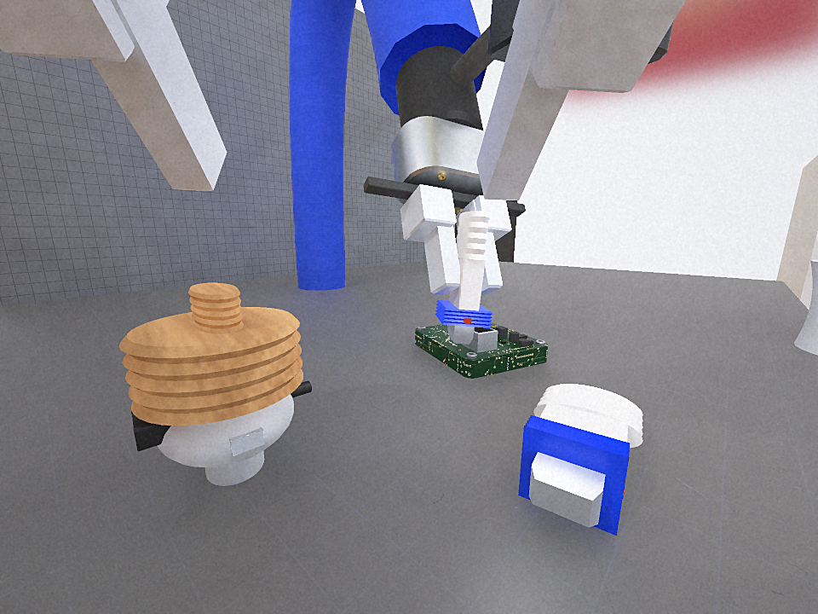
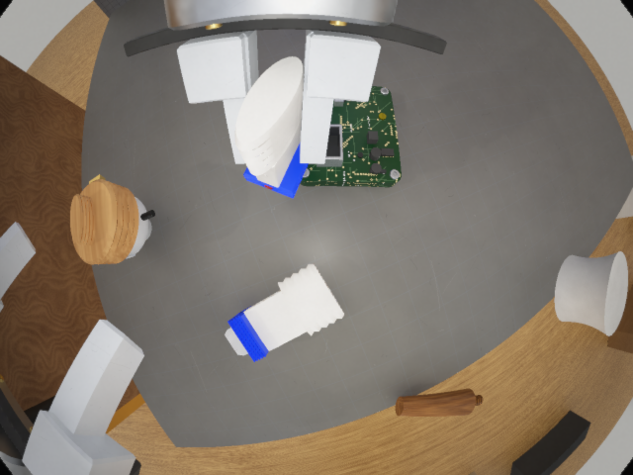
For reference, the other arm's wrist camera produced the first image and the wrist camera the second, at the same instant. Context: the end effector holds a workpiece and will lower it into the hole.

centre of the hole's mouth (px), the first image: (476, 327)
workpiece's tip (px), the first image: (458, 340)
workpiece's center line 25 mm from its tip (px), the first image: (463, 299)
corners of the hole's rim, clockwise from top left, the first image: (460, 324), (475, 322), (493, 330), (478, 332)
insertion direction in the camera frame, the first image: [0.00, 0.98, 0.22]
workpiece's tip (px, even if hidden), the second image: (281, 171)
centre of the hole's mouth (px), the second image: (329, 140)
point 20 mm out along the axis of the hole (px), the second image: (330, 124)
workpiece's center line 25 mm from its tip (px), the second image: (279, 155)
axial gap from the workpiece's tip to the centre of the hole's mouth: 1 mm
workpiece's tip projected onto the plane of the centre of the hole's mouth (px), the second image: (282, 172)
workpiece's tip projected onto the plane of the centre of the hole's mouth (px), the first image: (458, 341)
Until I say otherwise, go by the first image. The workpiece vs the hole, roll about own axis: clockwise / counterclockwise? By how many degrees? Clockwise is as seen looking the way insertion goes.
21.9° clockwise
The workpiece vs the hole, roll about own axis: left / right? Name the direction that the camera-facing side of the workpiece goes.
left
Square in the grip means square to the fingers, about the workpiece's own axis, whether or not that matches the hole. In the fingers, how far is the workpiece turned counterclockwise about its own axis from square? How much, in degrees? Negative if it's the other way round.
-21.9
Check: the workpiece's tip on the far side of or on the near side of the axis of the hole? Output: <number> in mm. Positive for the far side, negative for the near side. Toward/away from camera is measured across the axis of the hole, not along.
-33
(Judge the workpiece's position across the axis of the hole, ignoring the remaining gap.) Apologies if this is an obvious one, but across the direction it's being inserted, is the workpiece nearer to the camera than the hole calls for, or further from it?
nearer
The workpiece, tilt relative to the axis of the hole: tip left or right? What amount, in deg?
4.5° left
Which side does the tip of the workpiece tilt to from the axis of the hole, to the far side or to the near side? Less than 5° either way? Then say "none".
none
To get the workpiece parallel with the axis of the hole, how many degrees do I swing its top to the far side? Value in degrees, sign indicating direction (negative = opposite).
-3.7
